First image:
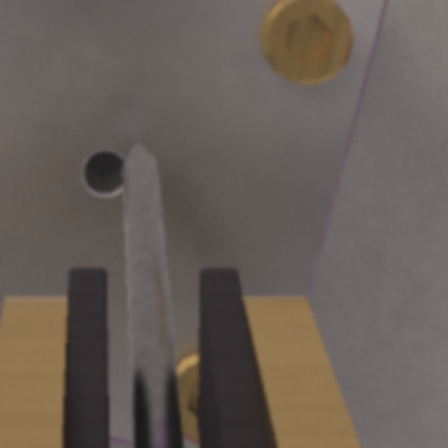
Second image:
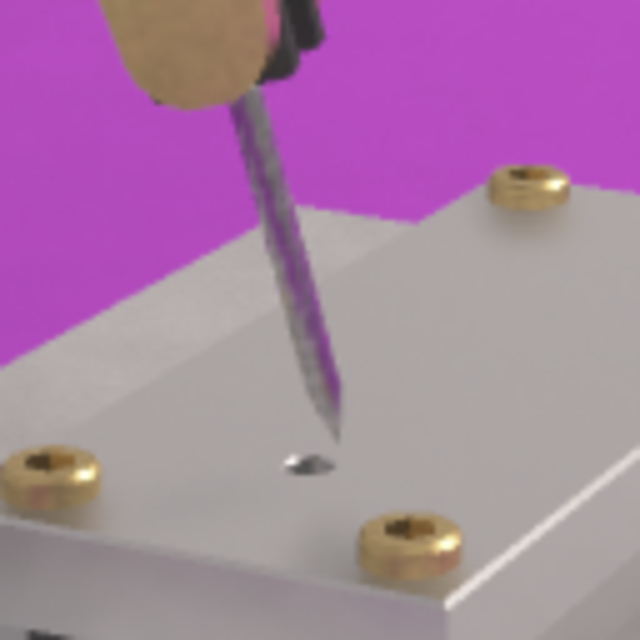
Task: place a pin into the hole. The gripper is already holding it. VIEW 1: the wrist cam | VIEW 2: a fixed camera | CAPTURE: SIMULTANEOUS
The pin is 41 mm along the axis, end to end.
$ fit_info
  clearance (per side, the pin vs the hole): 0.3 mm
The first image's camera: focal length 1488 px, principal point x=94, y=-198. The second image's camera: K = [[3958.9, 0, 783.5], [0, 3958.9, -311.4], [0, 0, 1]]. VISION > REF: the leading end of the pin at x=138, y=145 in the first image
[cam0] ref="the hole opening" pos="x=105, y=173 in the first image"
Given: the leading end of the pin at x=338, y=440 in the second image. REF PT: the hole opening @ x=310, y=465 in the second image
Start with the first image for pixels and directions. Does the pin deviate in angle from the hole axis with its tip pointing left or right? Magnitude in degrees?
0 deg

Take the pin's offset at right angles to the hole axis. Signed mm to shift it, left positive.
2.4 mm

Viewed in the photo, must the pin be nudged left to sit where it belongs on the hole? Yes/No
Yes

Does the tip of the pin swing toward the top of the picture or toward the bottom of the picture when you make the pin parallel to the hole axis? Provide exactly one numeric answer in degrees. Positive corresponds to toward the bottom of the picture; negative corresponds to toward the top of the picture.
15

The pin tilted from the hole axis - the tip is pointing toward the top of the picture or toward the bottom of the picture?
up

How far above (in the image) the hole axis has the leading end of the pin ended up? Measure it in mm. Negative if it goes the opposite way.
2.5

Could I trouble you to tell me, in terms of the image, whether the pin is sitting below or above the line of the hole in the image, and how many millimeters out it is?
Above, 2.5 mm

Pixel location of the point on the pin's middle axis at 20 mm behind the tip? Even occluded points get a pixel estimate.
x=148, y=289

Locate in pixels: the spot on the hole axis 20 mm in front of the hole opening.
x=107, y=234

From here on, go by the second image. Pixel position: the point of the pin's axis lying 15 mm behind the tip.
x=282, y=232

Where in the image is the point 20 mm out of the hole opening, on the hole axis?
x=311, y=185

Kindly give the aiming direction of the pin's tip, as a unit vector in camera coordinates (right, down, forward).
[0.24, 0.96, 0.14]

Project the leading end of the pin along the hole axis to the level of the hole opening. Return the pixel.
x=338, y=480

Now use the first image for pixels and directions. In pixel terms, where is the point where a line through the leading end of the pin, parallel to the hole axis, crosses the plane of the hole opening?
x=137, y=139

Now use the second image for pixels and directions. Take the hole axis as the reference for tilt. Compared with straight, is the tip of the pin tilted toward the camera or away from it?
The tip is tilted 4° toward the camera.
